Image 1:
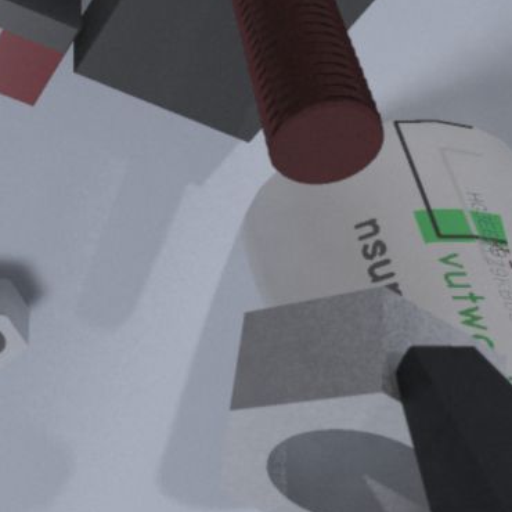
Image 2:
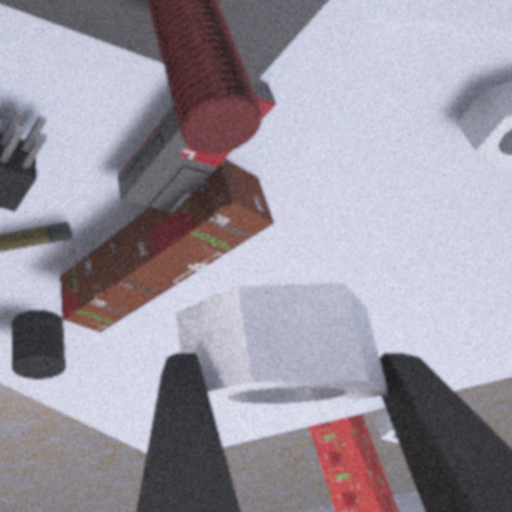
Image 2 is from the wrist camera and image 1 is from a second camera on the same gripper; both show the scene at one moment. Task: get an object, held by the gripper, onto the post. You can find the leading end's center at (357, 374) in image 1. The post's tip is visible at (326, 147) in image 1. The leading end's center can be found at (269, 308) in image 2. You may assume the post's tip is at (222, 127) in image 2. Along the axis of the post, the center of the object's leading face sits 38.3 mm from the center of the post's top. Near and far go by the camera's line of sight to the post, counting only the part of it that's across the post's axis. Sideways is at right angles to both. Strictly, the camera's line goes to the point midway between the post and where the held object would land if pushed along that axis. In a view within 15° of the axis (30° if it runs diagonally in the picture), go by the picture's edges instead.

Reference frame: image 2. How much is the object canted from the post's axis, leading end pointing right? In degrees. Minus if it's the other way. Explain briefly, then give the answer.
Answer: Leading end at (269, 308)
10 mm back along its center line: (280, 371)
If it were straight, that would be at (287, 366)
The difference has a component of 8.3 px left
At about 6.94 px/mm, that's 8.3 / 6.94 = 1.2 mm
Its tail end leans asin(1.2 / 10) = 7° that way, so its leading end points right
Final answer: 7
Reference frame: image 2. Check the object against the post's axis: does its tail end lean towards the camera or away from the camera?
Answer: Away
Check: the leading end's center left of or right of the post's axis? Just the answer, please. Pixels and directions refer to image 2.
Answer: Left
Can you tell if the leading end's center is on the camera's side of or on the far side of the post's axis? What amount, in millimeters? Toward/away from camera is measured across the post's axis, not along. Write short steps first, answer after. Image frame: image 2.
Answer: Image 2: leading end at (269, 308), post at (222, 127)
Image 1: leading end at (357, 374), post at (326, 147)
Let g be the gap along the axis, d the offset away from image 2's camera, and s the offset to the right in image 2
s ≈ -1.6 mm
In image 2 it looks 30.2 mm out along the axis: 0.72 g + 0.7 d + 0.01 s = 30.2
In image 1 it looks -3.9 mm across the axis (right is positive): -1.0 d - 0.03 s = -3.9
Solving: g = 38.1 mm, d = 3.9 mm
Final answer: Far side, 3.9 mm
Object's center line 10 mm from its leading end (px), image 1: (354, 449)
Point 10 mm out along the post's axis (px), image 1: (342, 196)
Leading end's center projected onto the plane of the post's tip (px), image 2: (218, 143)
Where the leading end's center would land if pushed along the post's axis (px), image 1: (295, 147)
